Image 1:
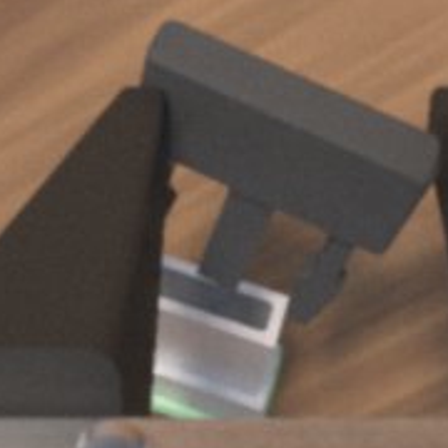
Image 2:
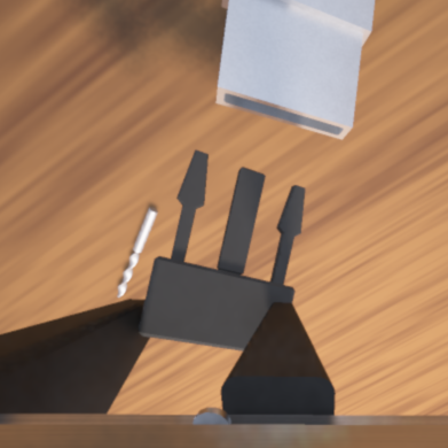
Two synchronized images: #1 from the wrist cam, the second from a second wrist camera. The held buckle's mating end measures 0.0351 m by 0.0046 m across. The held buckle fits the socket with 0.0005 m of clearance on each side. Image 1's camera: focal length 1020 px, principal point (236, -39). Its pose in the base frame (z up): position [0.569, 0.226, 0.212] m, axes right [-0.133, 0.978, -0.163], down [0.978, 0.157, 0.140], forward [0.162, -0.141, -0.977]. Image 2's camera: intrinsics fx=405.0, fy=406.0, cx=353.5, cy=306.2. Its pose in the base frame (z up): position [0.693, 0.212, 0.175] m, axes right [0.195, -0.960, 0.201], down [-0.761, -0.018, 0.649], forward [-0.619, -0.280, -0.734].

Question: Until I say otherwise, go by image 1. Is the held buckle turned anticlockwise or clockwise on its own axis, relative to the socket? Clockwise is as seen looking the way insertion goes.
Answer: clockwise
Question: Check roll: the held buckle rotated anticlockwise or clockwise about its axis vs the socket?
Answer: clockwise
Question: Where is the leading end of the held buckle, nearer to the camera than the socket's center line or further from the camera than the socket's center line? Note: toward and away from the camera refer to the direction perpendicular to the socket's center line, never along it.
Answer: nearer
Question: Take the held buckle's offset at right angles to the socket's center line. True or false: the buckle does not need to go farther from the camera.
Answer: False
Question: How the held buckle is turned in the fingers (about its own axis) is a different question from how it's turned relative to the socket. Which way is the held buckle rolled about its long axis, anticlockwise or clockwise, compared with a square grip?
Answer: clockwise
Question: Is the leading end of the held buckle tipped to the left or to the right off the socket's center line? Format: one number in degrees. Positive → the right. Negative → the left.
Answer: -6
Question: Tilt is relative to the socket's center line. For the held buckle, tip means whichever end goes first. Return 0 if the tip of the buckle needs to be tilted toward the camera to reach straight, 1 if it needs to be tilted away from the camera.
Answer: 1
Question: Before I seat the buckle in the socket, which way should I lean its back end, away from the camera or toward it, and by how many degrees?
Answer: Toward the camera, by 5 degrees.
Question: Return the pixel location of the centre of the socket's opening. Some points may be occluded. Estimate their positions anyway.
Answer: (174, 285)
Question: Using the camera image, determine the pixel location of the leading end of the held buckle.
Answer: (220, 272)
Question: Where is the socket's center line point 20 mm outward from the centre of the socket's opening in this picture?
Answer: (180, 240)
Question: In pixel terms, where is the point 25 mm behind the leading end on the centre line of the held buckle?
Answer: (253, 196)
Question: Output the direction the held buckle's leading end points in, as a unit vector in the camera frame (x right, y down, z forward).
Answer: [-0.20, 0.66, 0.73]
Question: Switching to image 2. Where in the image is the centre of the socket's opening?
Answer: (285, 115)
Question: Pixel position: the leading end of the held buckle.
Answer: (252, 171)
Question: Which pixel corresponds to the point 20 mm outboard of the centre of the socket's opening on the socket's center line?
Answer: (278, 180)
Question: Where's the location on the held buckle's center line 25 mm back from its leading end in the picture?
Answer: (233, 256)
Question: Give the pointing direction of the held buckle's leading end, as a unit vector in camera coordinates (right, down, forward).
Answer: [0.22, -0.98, 0.00]
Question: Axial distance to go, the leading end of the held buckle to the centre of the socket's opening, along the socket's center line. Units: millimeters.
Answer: 20.4 mm
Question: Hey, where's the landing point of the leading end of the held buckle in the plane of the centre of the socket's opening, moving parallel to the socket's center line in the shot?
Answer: (261, 102)
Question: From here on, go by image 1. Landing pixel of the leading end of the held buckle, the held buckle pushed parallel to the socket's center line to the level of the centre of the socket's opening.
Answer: (211, 315)
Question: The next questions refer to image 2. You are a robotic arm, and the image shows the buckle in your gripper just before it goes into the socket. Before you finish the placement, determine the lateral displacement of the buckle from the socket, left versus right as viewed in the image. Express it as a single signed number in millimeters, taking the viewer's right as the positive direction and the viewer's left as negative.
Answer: -7.5 mm
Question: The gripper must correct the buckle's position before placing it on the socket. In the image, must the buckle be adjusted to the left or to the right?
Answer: To the right
